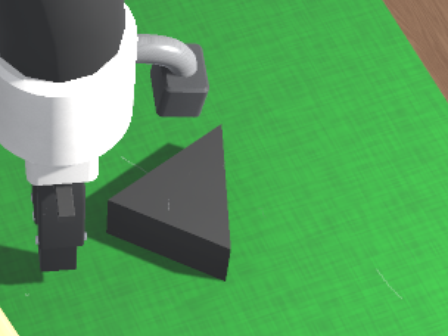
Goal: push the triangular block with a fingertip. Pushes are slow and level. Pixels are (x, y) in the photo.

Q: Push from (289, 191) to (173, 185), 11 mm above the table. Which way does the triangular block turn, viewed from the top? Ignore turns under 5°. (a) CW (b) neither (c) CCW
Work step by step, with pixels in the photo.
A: In the photo, it goes mostly left.
The center of mass is at (184, 206). Projected to the push's height, it's at (184, 212).
The push's line passes above the center of mass.
Pushing left, above the center of mass, turns it counterclockwise.
Answer: c
